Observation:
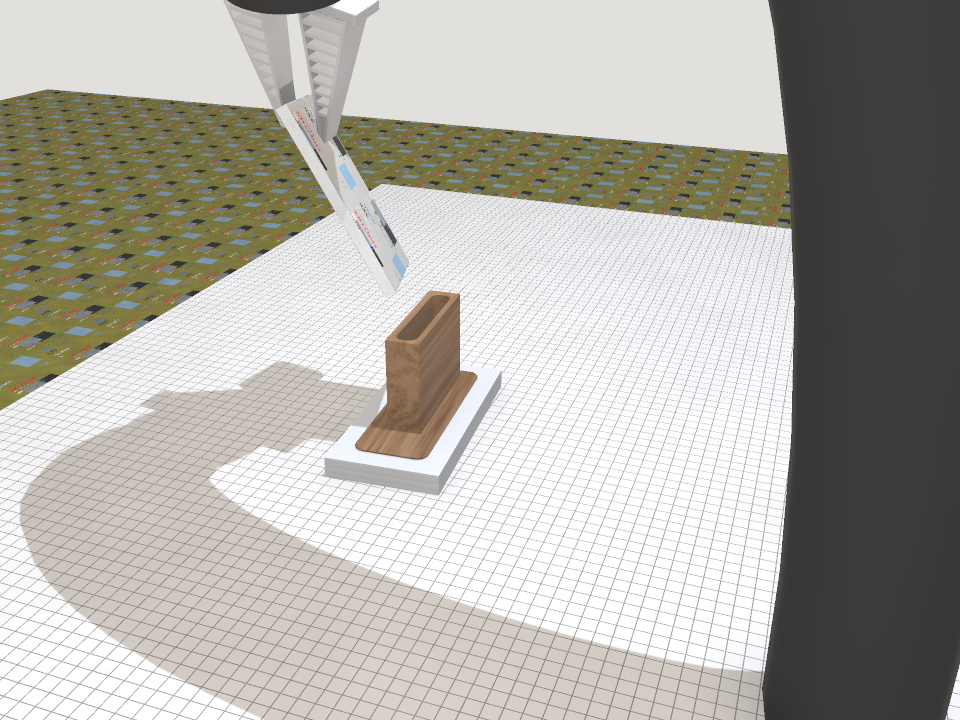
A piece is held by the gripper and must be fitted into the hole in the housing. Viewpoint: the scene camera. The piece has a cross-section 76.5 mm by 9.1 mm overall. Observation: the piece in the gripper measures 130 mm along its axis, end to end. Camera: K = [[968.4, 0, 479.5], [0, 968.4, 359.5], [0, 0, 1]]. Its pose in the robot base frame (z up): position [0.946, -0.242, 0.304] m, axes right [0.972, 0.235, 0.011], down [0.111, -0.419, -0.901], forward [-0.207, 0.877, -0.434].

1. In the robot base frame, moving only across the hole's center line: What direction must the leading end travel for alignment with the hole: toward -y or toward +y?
+y

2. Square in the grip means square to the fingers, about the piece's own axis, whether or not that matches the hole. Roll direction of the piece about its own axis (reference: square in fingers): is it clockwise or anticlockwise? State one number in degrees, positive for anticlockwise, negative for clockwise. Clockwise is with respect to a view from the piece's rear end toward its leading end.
33.7

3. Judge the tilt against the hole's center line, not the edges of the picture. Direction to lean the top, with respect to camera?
Toward the camera.

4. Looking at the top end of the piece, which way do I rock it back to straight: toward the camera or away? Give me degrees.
Toward the camera, 9.1°

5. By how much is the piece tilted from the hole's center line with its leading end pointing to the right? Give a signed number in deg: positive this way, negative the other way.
28.3

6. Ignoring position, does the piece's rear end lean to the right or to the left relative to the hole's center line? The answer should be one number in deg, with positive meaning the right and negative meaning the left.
-28.3

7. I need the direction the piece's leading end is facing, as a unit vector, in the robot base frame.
[0.49, 0.01, -0.87]

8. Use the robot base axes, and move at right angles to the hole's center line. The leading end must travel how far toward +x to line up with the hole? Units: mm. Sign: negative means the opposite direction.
16.5

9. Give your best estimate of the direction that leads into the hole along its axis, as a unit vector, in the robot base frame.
[0.00, 0.00, -1.00]

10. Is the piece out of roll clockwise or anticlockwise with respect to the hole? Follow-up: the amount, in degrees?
anticlockwise, 14.5 degrees

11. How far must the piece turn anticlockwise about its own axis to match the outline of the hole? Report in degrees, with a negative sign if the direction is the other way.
-14.5

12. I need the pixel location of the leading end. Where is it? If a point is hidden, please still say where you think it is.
(398, 278)

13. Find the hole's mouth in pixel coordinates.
(424, 315)

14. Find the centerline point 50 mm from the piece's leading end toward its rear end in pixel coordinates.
(359, 212)

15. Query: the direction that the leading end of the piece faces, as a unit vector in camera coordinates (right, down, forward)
[0.47, 0.83, 0.28]

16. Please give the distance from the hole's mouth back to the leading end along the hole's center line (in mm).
26.4 mm

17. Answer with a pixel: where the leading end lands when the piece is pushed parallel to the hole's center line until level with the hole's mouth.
(399, 315)

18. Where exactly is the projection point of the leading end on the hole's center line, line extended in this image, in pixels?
(424, 279)
